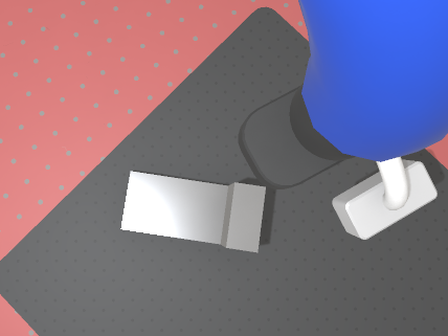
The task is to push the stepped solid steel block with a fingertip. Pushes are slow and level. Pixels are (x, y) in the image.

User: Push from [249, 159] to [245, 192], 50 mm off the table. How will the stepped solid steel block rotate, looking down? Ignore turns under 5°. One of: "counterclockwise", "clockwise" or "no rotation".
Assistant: clockwise
